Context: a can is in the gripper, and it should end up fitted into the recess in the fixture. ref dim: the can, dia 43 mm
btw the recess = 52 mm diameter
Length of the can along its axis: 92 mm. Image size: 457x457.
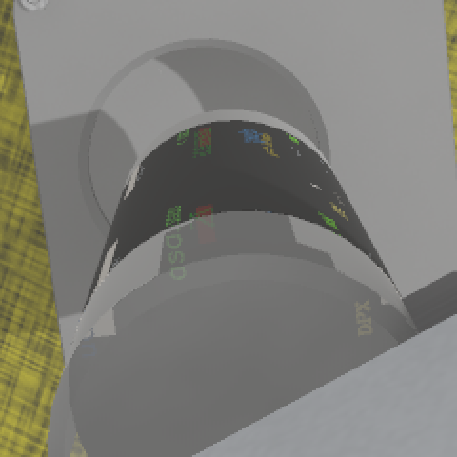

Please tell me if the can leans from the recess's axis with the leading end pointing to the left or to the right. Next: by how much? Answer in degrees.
0°
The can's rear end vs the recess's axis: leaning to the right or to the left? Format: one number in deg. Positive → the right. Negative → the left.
0
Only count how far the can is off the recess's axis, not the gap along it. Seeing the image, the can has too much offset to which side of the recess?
The right
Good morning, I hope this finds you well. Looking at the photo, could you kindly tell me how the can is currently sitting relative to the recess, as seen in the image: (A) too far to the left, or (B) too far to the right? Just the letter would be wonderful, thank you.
B
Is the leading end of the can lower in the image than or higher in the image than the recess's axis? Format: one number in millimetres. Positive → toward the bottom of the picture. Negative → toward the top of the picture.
4
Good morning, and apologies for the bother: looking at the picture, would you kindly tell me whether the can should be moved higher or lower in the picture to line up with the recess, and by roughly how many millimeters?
Higher, by 4 mm
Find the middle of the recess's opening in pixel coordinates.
x=204, y=164
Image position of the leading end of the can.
x=231, y=216
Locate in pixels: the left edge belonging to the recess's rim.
x=87, y=164
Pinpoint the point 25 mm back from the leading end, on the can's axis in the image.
x=234, y=257
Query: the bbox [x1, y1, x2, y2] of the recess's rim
[87, 47, 321, 276]
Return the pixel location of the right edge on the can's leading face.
x=331, y=216
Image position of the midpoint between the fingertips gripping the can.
x=249, y=416
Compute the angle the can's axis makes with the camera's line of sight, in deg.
16°
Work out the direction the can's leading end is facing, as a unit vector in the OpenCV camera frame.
[-0.01, -0.15, 0.99]
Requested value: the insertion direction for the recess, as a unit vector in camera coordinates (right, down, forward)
[-0.01, -0.15, 0.99]
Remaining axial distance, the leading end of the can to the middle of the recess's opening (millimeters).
Hard to tell from nearly end-on: roughly 23 to 47 mm. A side view would settle it.
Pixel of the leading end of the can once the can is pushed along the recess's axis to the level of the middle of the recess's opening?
x=227, y=180
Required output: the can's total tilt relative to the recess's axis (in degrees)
0°
